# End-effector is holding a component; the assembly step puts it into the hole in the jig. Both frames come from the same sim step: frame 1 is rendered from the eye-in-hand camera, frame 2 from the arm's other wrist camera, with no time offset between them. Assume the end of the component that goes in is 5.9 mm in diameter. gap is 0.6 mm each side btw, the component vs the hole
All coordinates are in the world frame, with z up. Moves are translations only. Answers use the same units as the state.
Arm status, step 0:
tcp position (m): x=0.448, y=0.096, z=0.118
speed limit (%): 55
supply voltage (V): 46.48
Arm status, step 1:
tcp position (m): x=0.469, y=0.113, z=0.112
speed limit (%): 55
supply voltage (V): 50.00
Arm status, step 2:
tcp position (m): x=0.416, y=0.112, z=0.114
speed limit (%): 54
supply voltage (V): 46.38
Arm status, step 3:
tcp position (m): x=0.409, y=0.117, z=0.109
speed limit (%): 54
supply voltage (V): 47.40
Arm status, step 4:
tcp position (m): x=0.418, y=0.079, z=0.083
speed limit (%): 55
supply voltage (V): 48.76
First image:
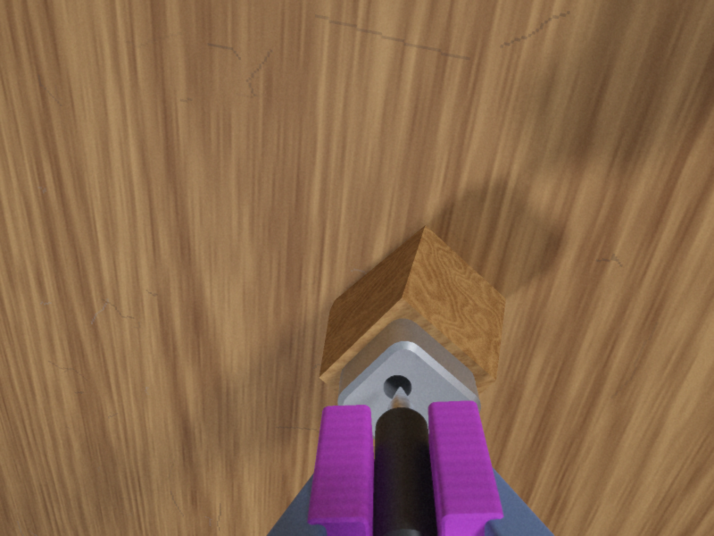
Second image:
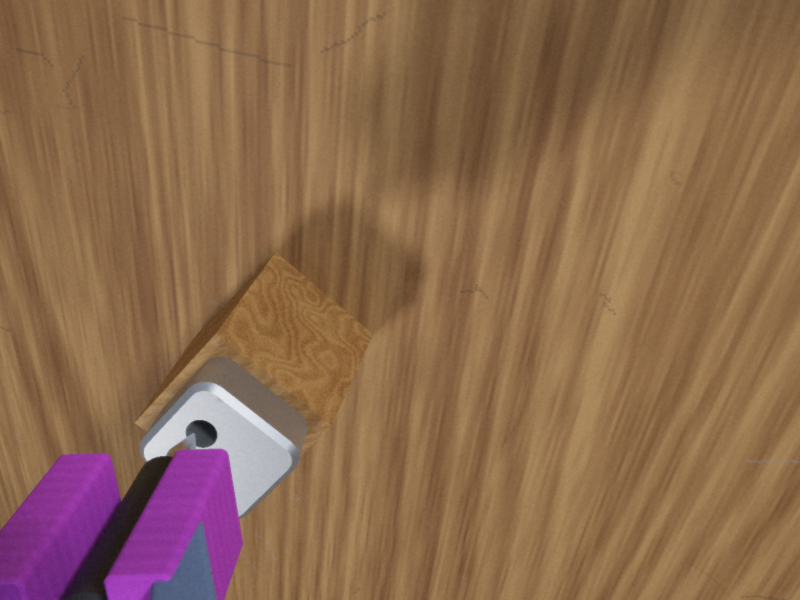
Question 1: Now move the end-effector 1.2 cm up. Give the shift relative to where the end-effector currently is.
x=0.000, y=0.000, z=0.012
